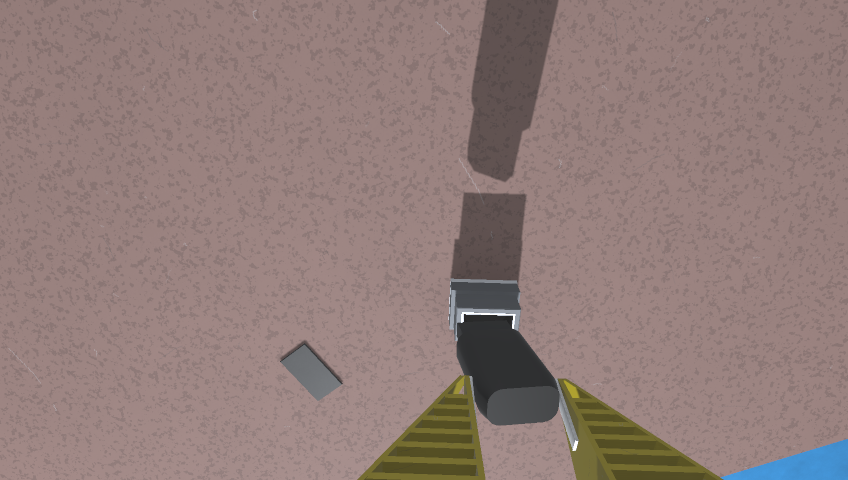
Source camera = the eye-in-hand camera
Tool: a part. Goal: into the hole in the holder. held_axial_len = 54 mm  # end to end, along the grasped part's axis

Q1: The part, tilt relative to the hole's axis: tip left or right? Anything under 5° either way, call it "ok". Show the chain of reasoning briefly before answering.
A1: Tip at (481, 332)
50 mm back along its center line: (519, 399)
If it were straight, that would be at (496, 412)
The difference has a component of 25.8 px right
At about 2.9 px/mm, that's 25.8 / 2.9 = 8.9 mm
Its rear end leans asin(8.9 / 50) = 10° that way, so its tip points left
Final answer: left
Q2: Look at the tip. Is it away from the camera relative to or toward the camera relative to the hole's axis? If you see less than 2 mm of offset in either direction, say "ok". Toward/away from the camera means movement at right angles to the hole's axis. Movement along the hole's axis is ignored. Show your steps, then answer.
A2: Tip at (481, 332), hole at (487, 325)
Gap along the axis ≈ 10.6 mm
Pushed straight in, it lands at (478, 320)
Its miss has a component of 7.0 px toward the camera
Scale that way ≈ 1.8 px/mm
Offset = 7.0 / 1.8 = 3.9 mm
Final answer: toward
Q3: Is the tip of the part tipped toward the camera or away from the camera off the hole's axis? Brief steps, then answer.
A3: Tip at (481, 332)
50 mm back along its center line: (519, 399)
If it were straight, that would be at (496, 412)
The difference has a component of 7.1 px toward the camera
At about 2.3 px/mm, that's 7.1 / 2.3 = 3.1 mm
Its rear end leans asin(3.1 / 50) = 4° that way, so its tip points away from the camera
Final answer: away
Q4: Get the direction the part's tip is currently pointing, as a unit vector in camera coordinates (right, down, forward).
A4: [-0.14, -0.26, 0.96]
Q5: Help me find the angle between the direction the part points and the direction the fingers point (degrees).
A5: 15°
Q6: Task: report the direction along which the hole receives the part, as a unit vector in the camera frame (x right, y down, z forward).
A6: [0.02, -0.36, 0.93]
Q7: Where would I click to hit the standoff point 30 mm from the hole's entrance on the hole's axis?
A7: (495, 364)
